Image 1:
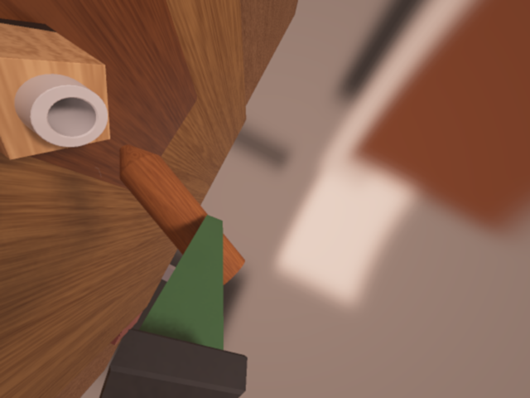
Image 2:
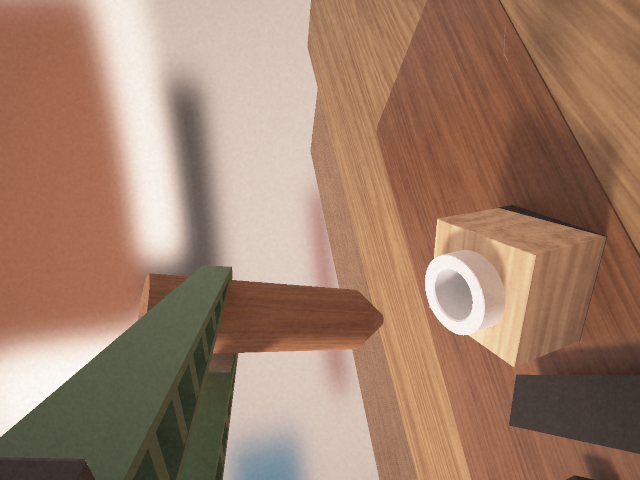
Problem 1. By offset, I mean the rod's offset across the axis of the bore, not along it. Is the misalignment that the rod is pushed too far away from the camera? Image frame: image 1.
No
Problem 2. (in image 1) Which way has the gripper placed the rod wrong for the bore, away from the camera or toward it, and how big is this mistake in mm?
Toward the camera, 2.0 mm.
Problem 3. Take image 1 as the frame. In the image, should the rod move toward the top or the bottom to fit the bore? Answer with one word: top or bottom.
bottom
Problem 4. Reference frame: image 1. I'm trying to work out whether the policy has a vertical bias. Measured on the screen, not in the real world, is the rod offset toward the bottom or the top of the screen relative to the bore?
Top
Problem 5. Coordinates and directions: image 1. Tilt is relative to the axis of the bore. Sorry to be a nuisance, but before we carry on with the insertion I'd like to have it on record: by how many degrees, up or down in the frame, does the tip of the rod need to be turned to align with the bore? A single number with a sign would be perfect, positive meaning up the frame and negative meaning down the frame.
-14°
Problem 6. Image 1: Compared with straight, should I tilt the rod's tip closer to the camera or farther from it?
Farther from the camera.
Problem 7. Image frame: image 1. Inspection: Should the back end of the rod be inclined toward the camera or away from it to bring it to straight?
The back end should be inclined 12° toward the camera.
